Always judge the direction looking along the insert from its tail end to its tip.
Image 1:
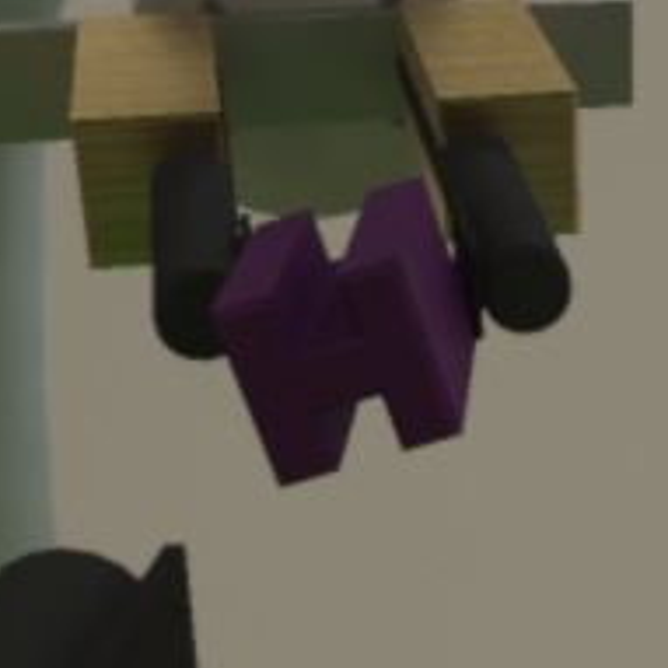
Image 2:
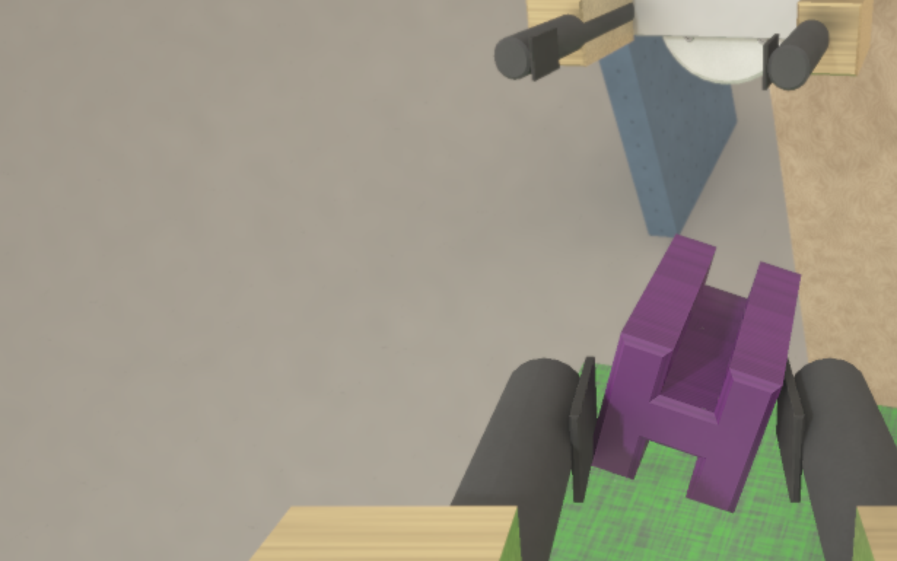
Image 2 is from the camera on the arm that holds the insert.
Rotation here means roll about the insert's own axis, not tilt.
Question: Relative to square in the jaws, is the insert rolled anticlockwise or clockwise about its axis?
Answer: Clockwise

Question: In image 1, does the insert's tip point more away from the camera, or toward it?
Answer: Toward

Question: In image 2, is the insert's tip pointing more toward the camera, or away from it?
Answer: Away

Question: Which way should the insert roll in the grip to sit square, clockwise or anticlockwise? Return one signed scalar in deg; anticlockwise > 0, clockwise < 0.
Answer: 15
